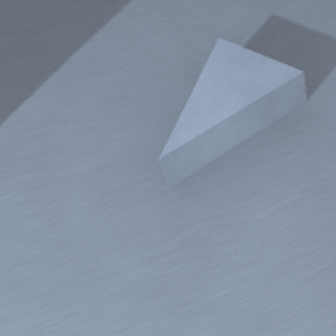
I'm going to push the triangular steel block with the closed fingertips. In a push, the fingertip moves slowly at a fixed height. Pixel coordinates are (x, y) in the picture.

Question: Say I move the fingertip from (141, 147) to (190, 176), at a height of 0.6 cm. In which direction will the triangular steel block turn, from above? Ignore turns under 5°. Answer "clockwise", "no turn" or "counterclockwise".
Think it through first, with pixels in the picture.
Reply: In the picture, it goes mostly right.
The center of mass is at (232, 101). Projected to the push's height, it's at (234, 107).
The push's line passes below the center of mass.
Pushing right, below the center of mass, turns it counterclockwise.
Answer: counterclockwise
